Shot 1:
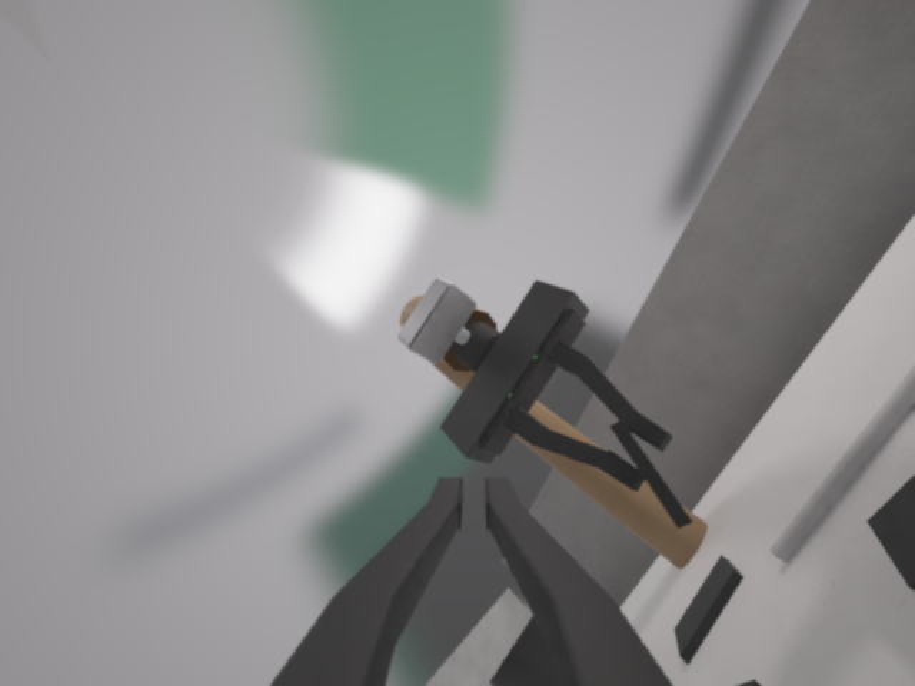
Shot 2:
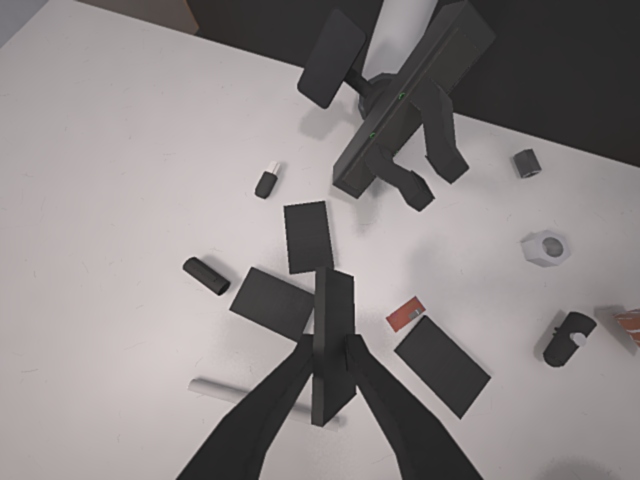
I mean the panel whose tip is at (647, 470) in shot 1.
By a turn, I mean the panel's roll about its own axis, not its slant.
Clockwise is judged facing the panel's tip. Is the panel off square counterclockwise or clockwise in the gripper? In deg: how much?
25.6° clockwise

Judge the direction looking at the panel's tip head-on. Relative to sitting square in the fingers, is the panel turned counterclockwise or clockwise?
Clockwise

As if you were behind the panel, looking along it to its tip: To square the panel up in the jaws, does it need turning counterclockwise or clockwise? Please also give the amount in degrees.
25.6° clockwise

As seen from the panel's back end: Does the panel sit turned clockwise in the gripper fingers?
No
